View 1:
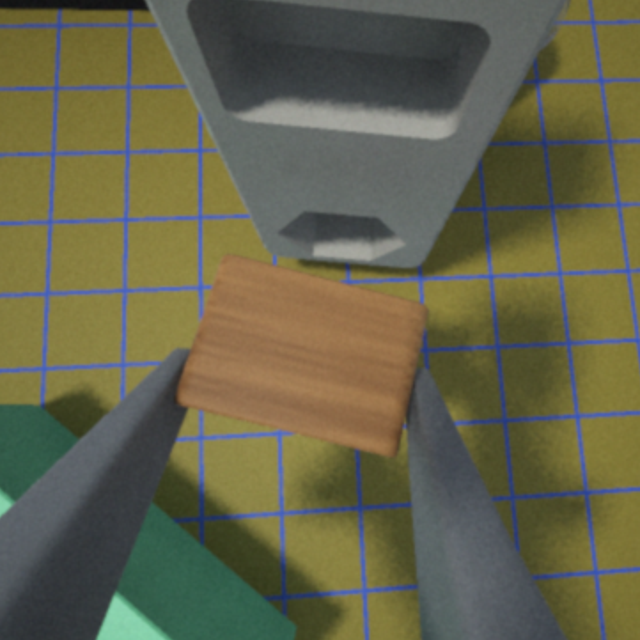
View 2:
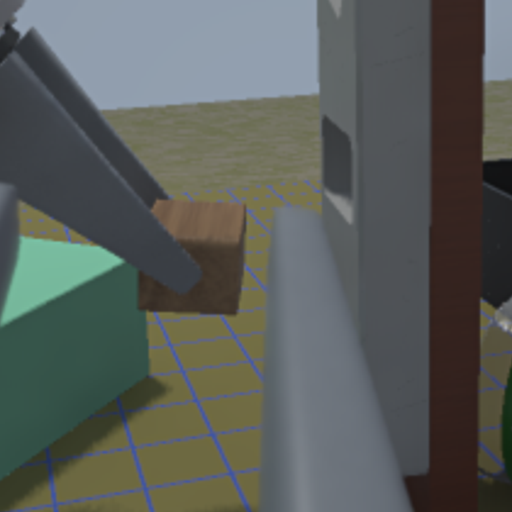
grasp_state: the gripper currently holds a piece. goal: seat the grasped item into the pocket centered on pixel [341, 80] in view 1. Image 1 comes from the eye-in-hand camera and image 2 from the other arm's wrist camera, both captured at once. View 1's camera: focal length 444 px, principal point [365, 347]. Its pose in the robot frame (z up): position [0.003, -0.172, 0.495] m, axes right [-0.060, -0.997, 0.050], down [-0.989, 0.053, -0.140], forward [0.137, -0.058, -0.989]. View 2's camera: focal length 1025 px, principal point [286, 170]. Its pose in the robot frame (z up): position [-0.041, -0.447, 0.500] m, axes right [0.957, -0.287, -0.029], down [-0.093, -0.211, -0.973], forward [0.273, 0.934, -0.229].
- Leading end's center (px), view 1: [326, 297]
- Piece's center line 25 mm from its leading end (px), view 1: [293, 418]
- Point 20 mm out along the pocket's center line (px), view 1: [330, 200]
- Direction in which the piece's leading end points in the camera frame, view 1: [0.23, -0.95, 0.22]
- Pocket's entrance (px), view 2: [336, 167]
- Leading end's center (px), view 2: [242, 256]
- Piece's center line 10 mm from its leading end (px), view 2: [208, 255]
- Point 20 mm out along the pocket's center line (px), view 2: [268, 171]
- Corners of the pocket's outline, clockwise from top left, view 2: [321, 112], [351, 138], [352, 228], [323, 191]
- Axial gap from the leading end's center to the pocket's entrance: 28.4 mm
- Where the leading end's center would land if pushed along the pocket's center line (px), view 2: [337, 249]
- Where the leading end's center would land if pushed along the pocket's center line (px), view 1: [338, 167]
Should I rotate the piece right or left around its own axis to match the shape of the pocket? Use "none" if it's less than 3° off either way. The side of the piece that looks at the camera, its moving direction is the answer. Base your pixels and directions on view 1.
none
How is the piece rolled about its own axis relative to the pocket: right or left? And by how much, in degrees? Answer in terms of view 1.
Right, 1.3°
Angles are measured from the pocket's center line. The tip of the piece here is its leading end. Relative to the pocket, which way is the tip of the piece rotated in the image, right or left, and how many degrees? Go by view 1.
Right, 9.9 degrees
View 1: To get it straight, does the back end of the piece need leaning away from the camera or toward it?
Away from the camera
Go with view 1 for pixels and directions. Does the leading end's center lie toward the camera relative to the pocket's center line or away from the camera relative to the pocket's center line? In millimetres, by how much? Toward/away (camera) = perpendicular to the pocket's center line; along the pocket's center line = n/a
Away, 25.2 mm
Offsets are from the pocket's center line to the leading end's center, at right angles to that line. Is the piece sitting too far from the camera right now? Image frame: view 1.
Yes
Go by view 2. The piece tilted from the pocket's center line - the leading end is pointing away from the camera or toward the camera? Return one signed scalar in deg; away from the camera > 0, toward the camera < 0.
-8.2
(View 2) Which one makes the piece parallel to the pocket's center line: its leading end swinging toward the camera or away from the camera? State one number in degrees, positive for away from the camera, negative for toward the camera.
8.2
